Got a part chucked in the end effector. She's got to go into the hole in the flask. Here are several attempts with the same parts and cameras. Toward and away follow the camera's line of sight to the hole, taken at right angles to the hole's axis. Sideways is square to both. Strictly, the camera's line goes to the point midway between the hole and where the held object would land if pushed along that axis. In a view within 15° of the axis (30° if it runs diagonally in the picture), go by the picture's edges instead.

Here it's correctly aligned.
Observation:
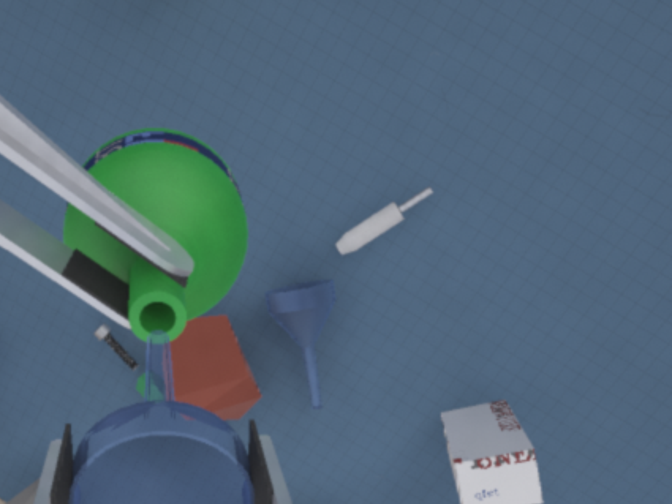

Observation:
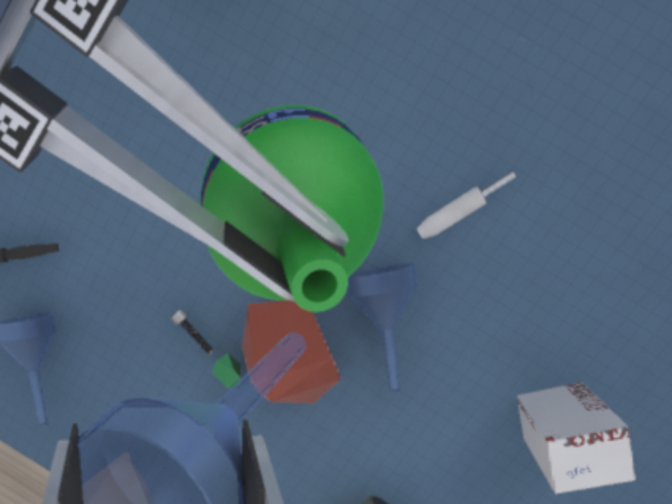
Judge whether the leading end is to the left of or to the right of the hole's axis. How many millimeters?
10.1 mm left

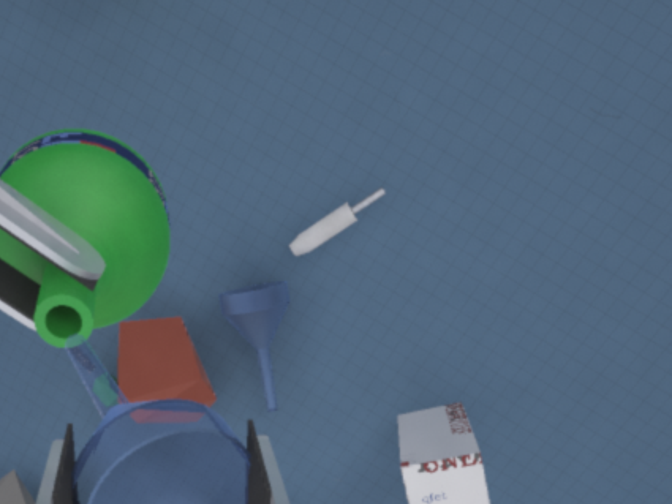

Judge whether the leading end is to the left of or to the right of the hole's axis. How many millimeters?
3.8 mm right

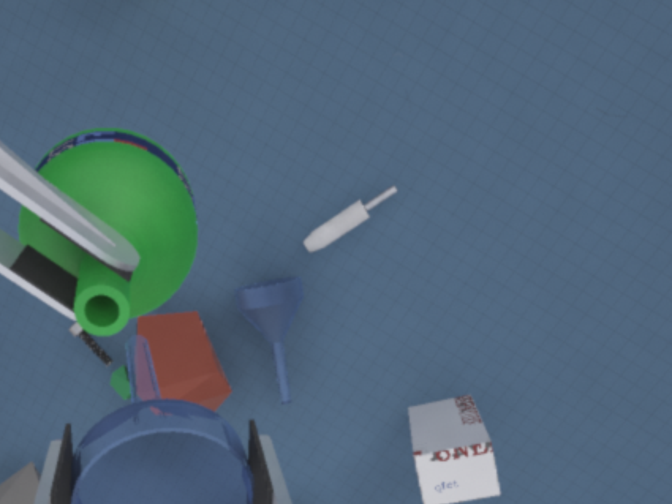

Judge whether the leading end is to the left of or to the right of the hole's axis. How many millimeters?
9.6 mm right

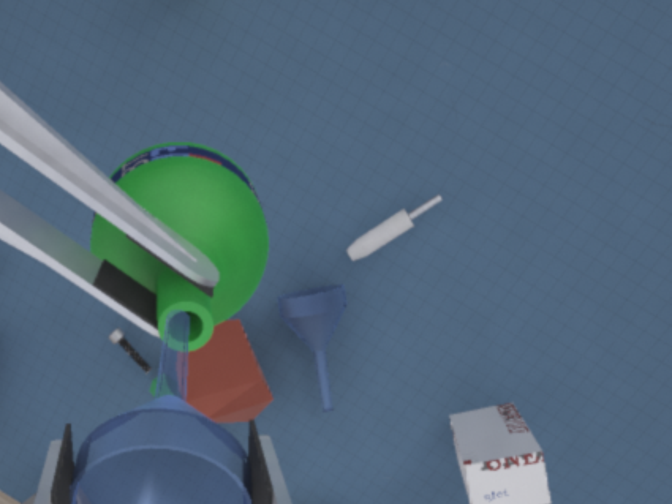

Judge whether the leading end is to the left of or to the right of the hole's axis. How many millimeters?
1.9 mm left

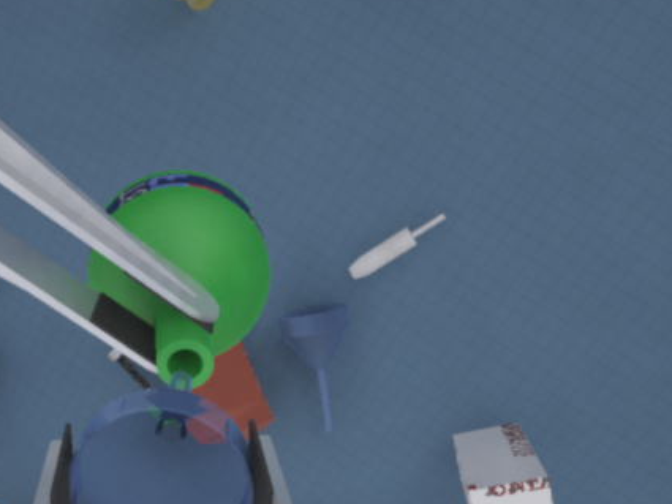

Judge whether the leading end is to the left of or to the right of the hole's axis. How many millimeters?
1.3 mm left

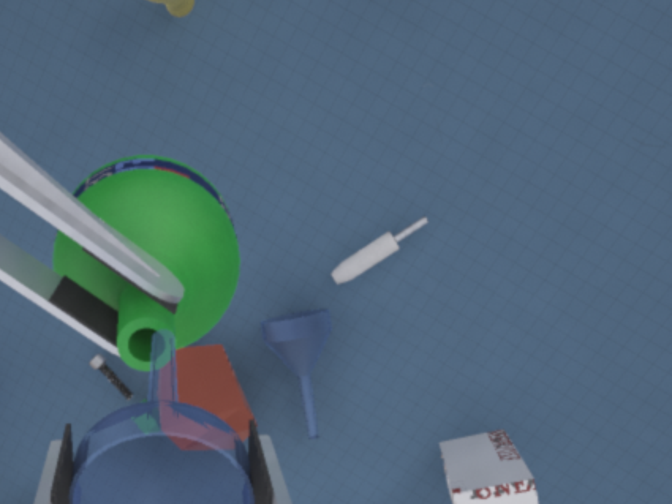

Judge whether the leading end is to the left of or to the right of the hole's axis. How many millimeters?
4.4 mm right
